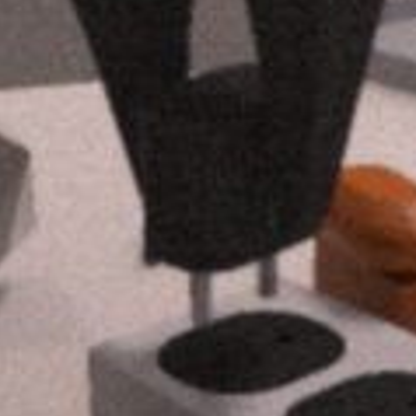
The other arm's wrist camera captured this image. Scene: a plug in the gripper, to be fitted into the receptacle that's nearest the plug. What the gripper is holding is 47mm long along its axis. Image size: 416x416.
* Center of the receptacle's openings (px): (251, 350)
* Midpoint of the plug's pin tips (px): (234, 309)
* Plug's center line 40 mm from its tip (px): (233, 121)
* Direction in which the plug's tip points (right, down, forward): [0.05, 0.88, 0.46]
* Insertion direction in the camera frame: [0.04, 0.88, 0.47]
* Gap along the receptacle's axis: 9 mm
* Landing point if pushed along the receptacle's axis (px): (234, 348)
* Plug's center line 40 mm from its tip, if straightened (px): (235, 121)
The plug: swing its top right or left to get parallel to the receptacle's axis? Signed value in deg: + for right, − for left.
0.6
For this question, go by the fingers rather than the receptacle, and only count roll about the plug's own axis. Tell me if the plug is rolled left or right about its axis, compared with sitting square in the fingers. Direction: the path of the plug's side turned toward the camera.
Left
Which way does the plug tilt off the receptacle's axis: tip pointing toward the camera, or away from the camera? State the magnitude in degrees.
Toward, 0.2°
